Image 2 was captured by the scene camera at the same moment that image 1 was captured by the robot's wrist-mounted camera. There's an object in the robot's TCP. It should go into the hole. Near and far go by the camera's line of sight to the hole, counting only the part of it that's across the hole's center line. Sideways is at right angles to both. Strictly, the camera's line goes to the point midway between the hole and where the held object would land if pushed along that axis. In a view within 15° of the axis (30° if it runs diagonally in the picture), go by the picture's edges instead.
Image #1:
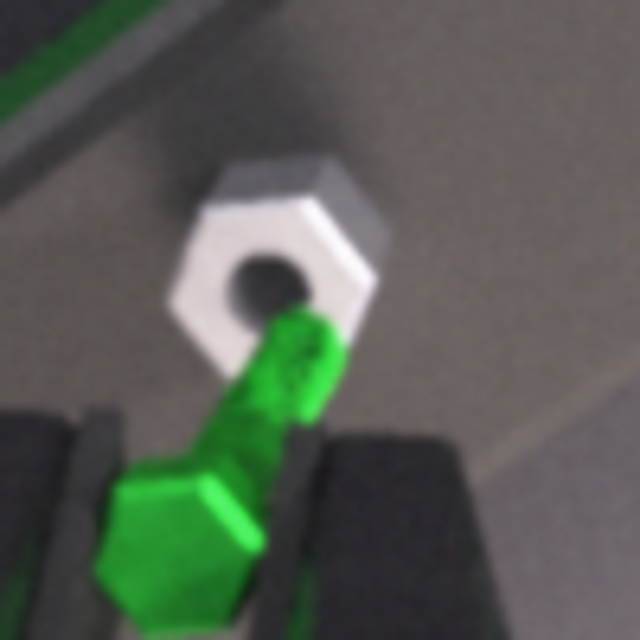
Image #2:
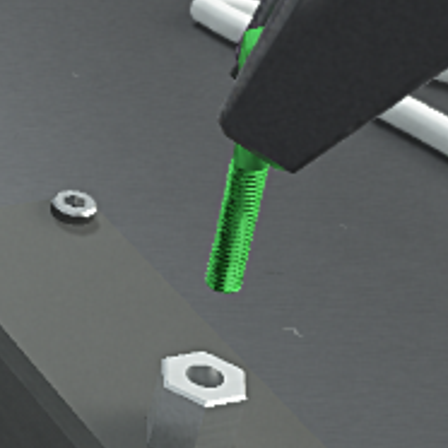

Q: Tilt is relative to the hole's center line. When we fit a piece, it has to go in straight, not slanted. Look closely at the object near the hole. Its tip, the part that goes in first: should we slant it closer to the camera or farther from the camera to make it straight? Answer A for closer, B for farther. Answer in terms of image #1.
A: A

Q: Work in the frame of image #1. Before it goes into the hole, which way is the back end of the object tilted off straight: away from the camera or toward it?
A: The back end is tilted 2° toward the camera.

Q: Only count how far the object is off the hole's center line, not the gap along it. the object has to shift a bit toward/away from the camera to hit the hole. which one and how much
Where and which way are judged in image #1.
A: away, 2 mm

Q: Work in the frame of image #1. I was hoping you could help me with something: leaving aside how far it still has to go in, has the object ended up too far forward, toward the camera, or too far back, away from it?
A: forward

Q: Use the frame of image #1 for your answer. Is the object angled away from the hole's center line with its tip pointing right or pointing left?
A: right

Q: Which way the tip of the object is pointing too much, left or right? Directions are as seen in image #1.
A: It points too much to the right.
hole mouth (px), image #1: (268, 294)
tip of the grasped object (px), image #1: (304, 348)
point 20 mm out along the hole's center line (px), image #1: (203, 428)
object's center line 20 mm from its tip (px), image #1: (224, 478)
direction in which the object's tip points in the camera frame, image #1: [0.06, -0.24, 0.97]
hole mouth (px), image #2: (204, 376)
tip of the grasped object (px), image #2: (223, 283)
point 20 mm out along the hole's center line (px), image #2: (247, 225)
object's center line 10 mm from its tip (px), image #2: (240, 207)
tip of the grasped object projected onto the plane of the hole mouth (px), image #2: (202, 359)
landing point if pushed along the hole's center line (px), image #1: (331, 284)

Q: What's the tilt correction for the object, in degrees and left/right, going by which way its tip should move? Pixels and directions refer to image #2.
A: 2° left

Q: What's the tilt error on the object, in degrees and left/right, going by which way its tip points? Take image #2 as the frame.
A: 2° right
